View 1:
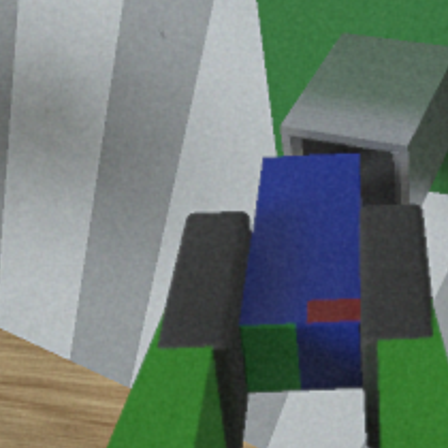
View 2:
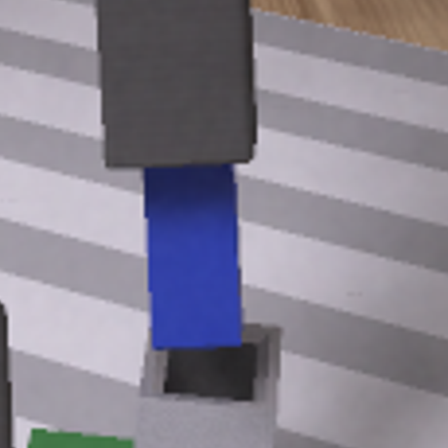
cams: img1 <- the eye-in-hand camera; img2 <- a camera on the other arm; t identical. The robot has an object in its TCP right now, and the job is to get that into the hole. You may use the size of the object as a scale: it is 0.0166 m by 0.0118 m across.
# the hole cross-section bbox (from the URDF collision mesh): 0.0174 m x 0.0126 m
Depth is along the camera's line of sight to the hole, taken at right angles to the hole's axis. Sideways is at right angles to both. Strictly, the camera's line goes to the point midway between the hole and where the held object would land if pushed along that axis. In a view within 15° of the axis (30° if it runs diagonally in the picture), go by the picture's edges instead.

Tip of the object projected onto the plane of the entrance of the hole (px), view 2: x=195, y=373
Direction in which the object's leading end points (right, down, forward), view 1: [-0.02, -0.50, 0.86]
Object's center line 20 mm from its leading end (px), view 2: x=191, y=193
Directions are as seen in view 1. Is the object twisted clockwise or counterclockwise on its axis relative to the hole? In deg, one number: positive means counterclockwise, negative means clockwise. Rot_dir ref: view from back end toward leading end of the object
1
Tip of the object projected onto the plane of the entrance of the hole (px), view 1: x=324, y=165
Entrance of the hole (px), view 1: x=346, y=178
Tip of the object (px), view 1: x=313, y=183
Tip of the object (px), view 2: x=198, y=338
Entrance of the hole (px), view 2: x=212, y=360
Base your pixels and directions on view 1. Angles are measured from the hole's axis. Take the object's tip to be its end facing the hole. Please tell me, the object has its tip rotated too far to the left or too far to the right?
Too far to the left.
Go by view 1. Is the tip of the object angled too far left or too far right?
Too far left
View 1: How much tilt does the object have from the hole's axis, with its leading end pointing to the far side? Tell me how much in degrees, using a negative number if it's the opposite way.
17
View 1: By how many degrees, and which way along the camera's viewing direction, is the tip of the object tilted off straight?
17° away from the camera
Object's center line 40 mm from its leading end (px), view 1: x=305, y=318
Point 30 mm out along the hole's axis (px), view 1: x=284, y=289
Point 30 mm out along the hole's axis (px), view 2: x=232, y=166
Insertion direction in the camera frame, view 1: [0.31, -0.61, 0.73]
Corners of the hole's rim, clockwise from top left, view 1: x=298, y=143, x=391, y=157, x=393, y=213, x=304, y=198
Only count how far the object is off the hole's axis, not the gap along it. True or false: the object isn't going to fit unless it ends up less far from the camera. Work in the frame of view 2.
False
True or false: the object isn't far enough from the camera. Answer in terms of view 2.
True
